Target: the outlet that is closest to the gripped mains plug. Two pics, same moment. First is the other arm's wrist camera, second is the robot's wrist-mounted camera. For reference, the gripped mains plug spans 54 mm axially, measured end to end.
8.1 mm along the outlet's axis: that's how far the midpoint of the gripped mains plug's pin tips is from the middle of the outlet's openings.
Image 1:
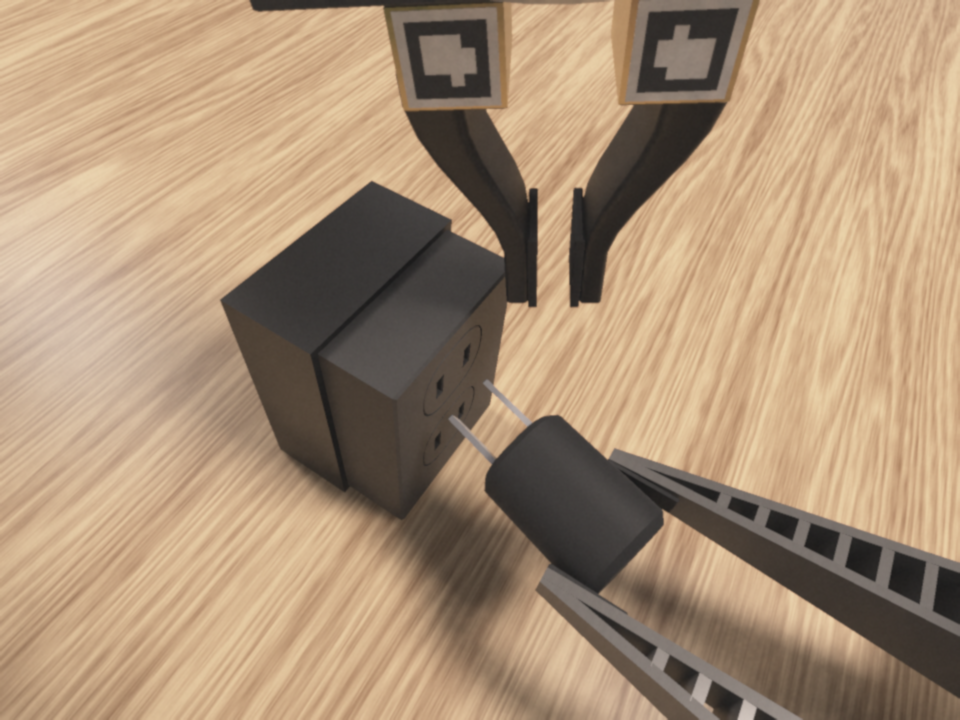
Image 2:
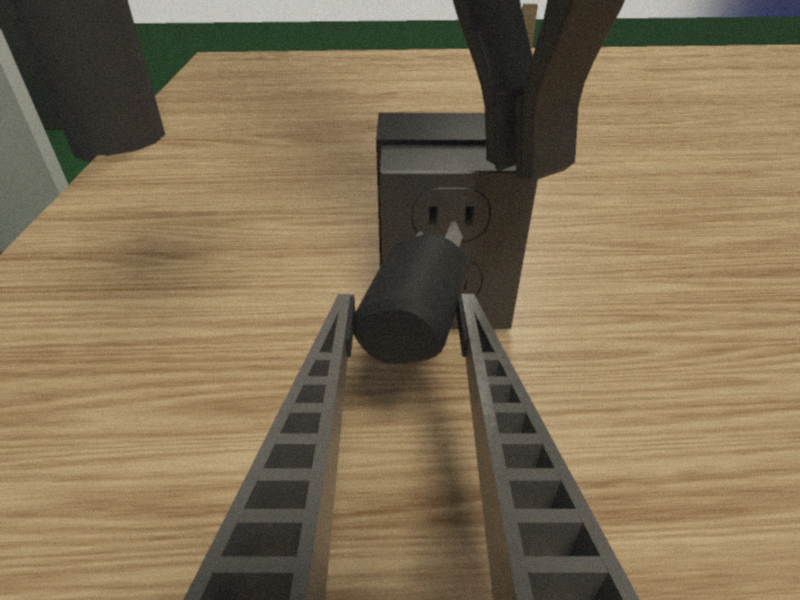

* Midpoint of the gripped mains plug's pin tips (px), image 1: (470, 401)
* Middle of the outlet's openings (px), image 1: (453, 370)
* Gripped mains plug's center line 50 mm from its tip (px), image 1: (615, 546)
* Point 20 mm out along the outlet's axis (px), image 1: (518, 407)
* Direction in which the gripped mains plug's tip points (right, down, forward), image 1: [-0.66, -0.63, 0.40]
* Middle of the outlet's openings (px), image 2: (450, 216)
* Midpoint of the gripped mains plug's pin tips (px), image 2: (440, 233)
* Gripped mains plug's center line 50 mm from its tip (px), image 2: (399, 327)
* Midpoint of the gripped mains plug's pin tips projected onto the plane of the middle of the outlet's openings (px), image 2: (438, 221)
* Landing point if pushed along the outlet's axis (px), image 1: (444, 386)

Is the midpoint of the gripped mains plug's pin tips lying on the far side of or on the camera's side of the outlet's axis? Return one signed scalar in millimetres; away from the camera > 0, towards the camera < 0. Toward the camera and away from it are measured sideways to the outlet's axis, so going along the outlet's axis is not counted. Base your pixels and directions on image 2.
1.6

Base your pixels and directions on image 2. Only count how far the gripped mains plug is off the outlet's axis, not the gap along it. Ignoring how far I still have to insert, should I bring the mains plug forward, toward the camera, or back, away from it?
I should bring it forward.

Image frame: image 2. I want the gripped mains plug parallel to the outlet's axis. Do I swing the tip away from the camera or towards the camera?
Towards

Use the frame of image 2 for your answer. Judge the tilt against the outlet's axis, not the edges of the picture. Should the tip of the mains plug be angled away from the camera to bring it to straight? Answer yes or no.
no

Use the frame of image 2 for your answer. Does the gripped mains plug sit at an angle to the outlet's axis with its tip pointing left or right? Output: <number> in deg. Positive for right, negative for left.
16

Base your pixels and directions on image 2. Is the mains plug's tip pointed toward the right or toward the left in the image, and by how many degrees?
Toward the right, 16°

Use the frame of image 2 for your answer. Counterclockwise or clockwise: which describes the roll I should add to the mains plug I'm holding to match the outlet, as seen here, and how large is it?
Clockwise, 27°.

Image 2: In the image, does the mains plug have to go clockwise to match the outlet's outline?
Yes.

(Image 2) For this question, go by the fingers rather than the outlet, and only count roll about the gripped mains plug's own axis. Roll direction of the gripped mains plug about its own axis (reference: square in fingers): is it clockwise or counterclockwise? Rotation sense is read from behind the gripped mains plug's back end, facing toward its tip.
Counterclockwise
